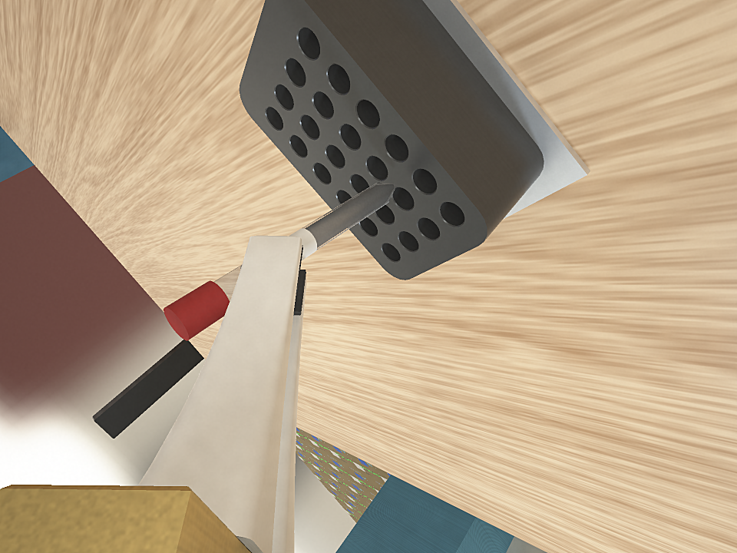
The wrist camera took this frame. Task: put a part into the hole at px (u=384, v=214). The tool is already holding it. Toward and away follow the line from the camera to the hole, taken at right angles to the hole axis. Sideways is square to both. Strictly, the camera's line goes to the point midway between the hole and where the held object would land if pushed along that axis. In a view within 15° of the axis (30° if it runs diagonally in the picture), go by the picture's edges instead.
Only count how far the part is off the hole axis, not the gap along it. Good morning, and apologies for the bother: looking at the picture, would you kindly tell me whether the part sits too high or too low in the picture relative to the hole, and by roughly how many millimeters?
Too high, by 5.7 mm
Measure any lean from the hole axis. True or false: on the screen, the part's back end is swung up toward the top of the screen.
True
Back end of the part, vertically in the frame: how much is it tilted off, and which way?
6.1°, up
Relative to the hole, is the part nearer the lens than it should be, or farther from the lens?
Nearer
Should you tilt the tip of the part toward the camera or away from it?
toward
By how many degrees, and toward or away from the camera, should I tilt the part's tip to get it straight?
7.0 degrees, toward the camera.
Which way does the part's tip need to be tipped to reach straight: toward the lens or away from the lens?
Toward the lens, by 7.0°.
